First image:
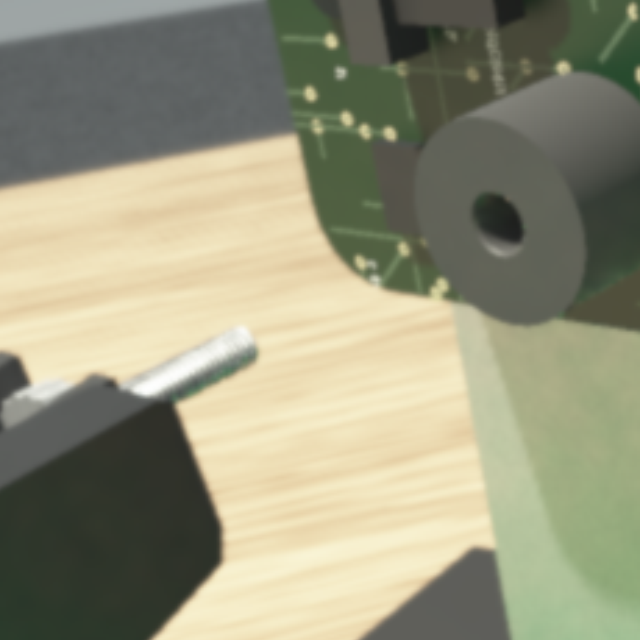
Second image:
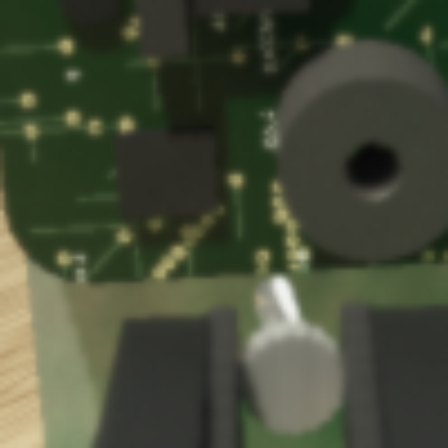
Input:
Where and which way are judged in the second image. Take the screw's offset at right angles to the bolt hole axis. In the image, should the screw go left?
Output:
No
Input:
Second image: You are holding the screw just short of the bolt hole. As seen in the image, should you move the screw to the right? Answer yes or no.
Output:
Yes
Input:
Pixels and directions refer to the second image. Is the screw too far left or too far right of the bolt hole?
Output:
left
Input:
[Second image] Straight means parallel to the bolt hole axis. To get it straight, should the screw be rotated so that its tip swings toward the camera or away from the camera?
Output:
Toward the camera
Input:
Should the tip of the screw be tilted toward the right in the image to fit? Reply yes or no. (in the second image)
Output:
yes
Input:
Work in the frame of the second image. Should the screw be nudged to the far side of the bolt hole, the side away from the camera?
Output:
No
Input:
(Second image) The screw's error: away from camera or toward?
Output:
Away from the camera.
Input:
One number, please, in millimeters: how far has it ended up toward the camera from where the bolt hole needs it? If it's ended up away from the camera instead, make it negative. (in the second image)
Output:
-3.2 mm
